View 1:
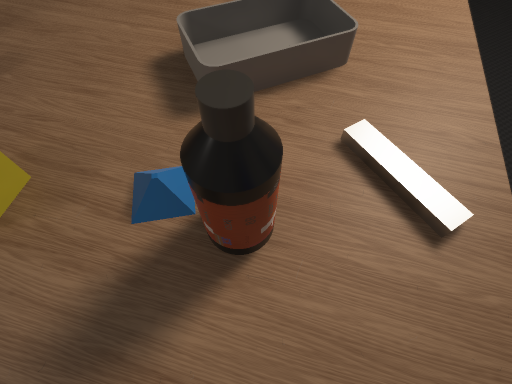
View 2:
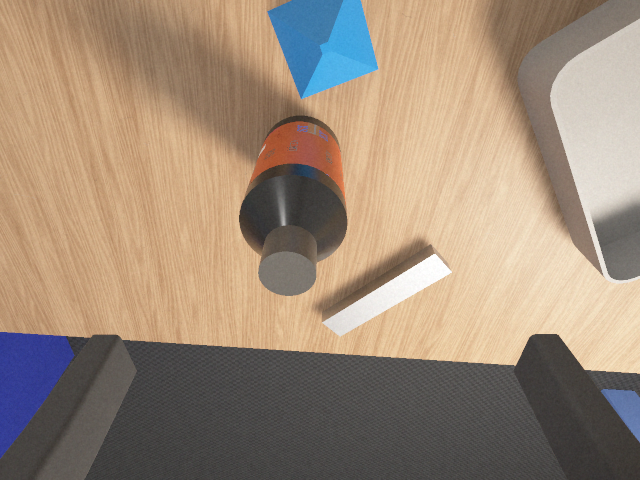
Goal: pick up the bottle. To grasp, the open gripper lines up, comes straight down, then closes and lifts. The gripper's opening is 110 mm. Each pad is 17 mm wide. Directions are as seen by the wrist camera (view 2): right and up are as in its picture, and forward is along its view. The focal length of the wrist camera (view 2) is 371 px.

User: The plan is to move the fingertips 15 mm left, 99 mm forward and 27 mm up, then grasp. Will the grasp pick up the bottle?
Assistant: Yes
